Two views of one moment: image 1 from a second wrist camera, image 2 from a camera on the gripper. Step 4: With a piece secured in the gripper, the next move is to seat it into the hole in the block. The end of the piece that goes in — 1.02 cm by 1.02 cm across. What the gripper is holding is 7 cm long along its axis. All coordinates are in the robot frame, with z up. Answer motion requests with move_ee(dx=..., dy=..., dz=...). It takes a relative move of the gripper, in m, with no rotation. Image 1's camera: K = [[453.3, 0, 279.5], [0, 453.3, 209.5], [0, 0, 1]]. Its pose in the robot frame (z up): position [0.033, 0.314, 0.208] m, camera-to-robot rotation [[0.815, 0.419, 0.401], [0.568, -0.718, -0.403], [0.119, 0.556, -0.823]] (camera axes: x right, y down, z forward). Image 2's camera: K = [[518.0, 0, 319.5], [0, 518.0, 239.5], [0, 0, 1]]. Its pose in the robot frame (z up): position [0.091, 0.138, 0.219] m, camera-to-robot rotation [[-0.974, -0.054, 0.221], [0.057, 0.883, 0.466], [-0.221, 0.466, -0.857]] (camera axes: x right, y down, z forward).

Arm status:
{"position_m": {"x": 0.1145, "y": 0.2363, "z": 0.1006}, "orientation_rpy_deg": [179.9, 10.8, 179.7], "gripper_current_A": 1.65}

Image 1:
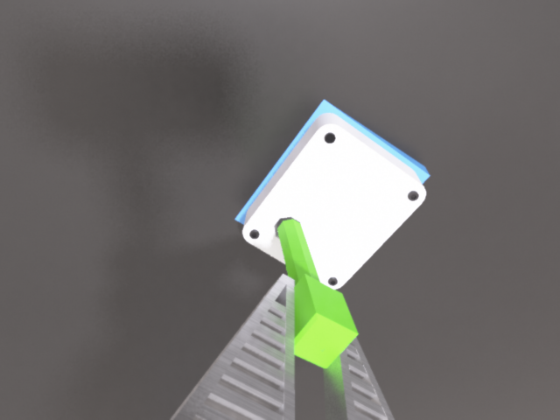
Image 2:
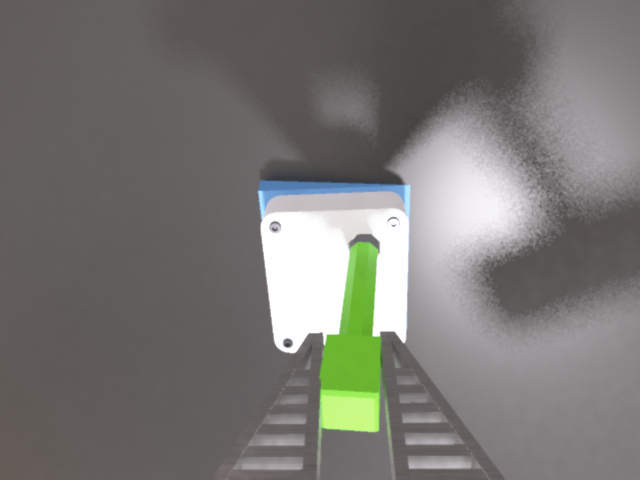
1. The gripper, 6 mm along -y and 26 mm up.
move_ee(dx=0.0000, dy=-0.0060, dz=0.0260)

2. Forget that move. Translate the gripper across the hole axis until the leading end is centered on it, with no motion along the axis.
move_ee(dx=-0.0004, dy=-0.0011, dz=-0.0001)
